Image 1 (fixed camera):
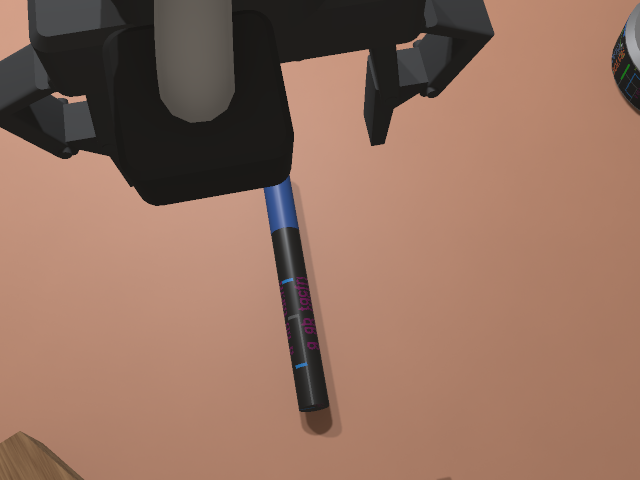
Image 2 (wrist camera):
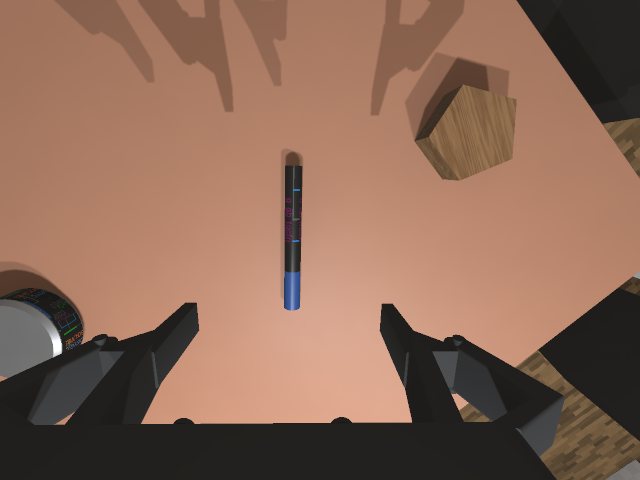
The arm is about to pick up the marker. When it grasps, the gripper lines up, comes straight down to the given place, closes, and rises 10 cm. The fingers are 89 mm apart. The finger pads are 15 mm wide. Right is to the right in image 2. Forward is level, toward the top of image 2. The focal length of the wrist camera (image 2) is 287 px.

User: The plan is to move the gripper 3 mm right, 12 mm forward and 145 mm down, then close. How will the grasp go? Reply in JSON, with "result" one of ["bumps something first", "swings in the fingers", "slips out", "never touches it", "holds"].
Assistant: {"result": "holds"}

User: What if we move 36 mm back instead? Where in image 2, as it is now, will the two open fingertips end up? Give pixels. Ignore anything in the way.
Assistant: [205, 380] and [377, 380]

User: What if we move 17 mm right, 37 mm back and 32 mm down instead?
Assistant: [251, 345] and [392, 345]

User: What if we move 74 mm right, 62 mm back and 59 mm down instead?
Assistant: [338, 351] and [456, 351]

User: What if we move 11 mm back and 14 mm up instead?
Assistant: [188, 354] and [386, 354]

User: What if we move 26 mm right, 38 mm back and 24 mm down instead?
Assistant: [263, 354] and [411, 354]

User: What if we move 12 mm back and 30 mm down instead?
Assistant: [219, 310] and [368, 311]

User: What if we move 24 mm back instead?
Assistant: [202, 360] and [378, 360]
